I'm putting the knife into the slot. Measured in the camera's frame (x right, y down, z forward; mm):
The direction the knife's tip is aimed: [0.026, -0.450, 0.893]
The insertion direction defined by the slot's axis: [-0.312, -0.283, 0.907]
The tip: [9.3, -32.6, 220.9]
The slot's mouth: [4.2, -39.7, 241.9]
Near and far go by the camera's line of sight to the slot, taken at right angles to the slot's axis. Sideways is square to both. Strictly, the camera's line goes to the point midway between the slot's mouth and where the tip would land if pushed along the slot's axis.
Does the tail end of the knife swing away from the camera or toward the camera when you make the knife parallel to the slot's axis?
Away
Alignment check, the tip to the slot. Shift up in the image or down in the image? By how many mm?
1.3 mm up
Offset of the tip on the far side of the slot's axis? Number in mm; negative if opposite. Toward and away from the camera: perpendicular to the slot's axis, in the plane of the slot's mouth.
-1.7
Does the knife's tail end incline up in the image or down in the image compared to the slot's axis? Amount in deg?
16° down
